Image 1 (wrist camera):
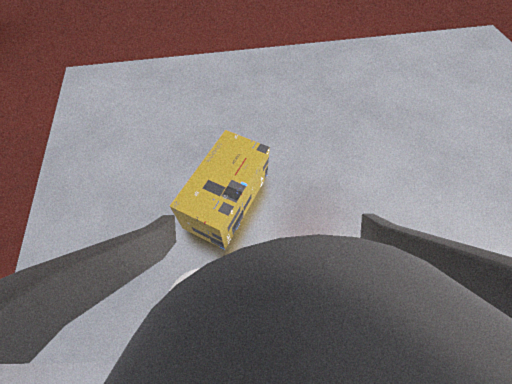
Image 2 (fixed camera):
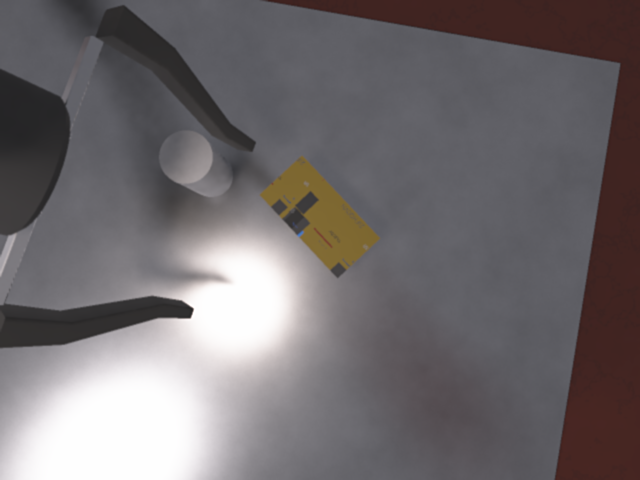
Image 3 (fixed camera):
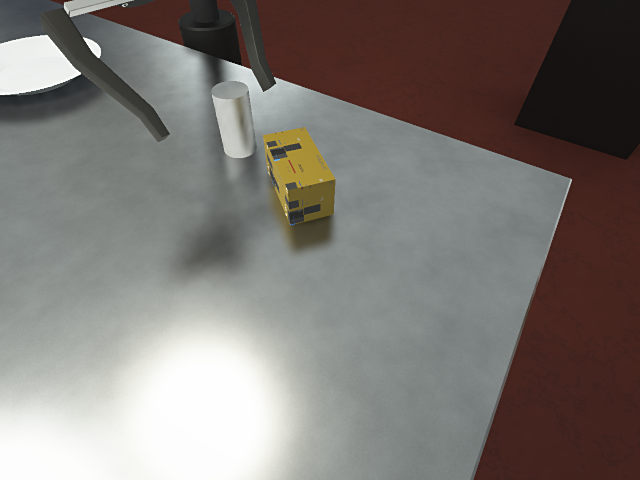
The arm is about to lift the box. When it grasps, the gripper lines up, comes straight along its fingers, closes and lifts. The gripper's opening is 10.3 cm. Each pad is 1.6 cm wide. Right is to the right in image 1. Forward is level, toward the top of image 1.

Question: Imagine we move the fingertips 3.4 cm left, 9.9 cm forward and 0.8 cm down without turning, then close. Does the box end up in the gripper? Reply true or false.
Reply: false

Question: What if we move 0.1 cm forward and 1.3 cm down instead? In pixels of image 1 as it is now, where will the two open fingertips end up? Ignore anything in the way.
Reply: [181, 236] and [352, 235]

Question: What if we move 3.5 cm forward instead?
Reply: [184, 175] and [349, 174]

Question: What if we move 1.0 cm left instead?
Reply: [156, 229] and [342, 227]

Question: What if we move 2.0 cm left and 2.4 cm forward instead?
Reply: [148, 191] and [320, 191]

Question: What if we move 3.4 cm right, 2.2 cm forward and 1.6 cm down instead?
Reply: [239, 207] and [397, 206]

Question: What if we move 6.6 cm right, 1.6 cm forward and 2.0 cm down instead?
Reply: [288, 218] and [445, 217]

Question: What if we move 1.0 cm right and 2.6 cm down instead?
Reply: [200, 244] and [361, 243]

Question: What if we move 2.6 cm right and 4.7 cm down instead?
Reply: [229, 254] and [374, 253]
